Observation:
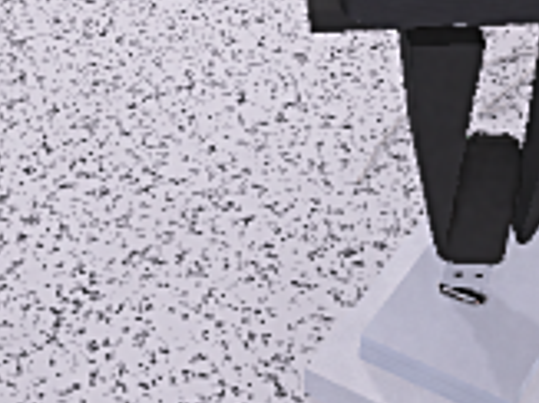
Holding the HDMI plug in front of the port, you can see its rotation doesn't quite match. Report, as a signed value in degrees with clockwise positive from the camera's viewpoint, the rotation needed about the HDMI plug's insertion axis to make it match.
+35 degrees

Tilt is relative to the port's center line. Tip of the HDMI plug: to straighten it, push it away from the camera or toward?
Away

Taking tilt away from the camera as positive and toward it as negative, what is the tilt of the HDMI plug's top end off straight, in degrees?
+17°

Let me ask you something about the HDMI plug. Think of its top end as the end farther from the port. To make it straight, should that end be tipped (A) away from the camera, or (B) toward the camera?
B
